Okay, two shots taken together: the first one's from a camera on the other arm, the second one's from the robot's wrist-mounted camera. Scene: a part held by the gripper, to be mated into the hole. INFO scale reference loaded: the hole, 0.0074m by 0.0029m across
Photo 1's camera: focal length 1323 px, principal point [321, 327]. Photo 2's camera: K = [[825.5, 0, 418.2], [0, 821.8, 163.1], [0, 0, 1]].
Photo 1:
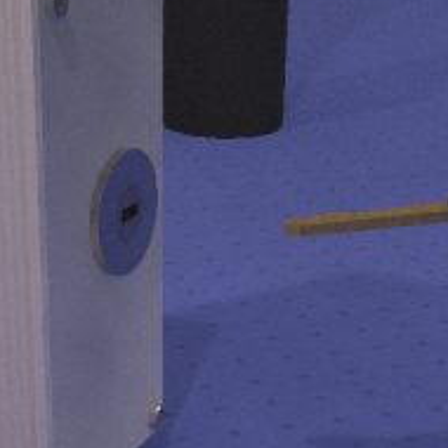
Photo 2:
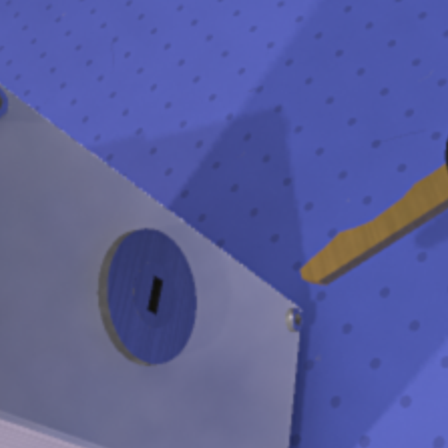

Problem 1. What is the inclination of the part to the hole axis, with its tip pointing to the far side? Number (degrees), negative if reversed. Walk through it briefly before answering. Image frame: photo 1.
If it were straight, the part would be seen about 71° from end-on
It's seen about 86° from end-on
Its rear end leans 86 - 71 = 15° to the far side, so its tip points to the near side
Answer: -15
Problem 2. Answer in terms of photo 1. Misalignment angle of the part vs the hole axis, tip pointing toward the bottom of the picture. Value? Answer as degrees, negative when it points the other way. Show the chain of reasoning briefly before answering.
Tip at [284, 227]
30 mm back along its center line: [438, 212]
If it were straight, that would be at [433, 251]
The difference has a component of 39.6 px toward the top of the picture
At about 5.24 px/mm, that's 39.6 / 5.24 = 7.6 mm
Its rear end leans asin(7.6 / 30) = 15° that way, so its tip points toward the bottom of the picture
Answer: +15
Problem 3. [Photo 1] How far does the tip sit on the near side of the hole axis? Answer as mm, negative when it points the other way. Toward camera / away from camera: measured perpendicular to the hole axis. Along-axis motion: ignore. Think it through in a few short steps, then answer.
Photo 1: tip at [284, 227], hole at [129, 212]
Photo 2: tip at [305, 276], hole at [155, 295]
Let g be the gap along the axis, d the offset away from photo 1's camera, and s the offset downward in photo 1
s ≈ -1.9 mm
In photo 1 it looks 30.1 mm out along the axis: 0.9 g + 0.44 d = 30.1
In photo 2 it looks 1.3 mm across the axis (down is positive): -0.66 d + 0.75 s = 1.3
Solving: g = 35.5 mm, d = -4.1 mm
Answer: +4.1
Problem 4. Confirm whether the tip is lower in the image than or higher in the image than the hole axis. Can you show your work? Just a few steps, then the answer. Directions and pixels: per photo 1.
Tip at [284, 227], hole at [129, 212]
Gap along the axis ≈ 35.4 mm
Pushed straight in, it lands at [121, 202]
Its miss has a component of 9.2 px toward the top of the picture
Scale that way ≈ 4.9 px/mm
Offset = 9.2 / 4.9 = 1.9 mm
Answer: higher
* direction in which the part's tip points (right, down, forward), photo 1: [-0.99, 0.10, 0.05]
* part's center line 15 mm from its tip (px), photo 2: [372, 232]
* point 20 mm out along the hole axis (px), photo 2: [242, 279]
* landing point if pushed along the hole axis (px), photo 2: [141, 304]
